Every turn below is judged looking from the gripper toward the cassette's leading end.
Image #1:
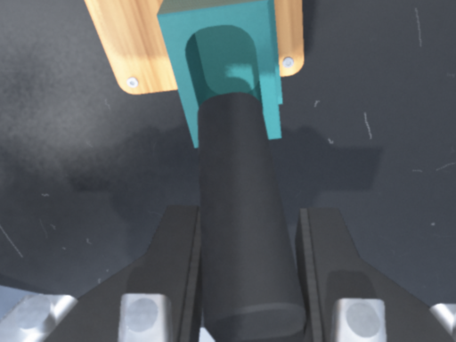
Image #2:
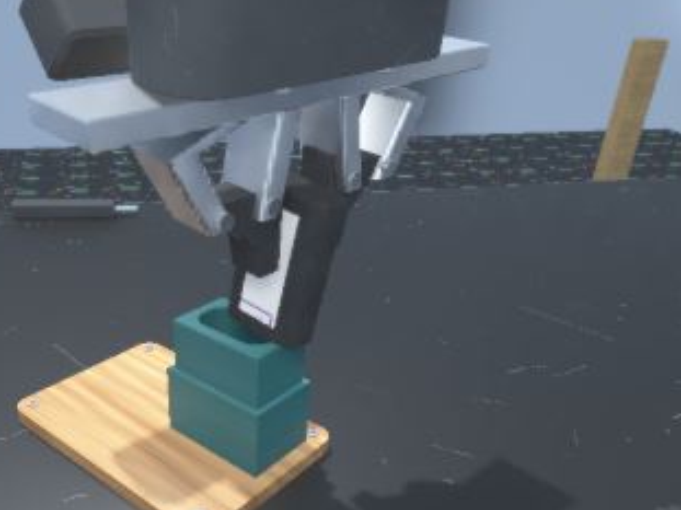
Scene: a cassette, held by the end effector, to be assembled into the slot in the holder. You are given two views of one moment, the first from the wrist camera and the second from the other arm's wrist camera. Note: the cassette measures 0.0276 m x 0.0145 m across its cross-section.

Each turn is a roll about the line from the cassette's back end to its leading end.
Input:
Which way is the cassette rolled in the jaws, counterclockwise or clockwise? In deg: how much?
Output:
8° counterclockwise
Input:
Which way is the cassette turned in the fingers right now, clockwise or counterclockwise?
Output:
Counterclockwise
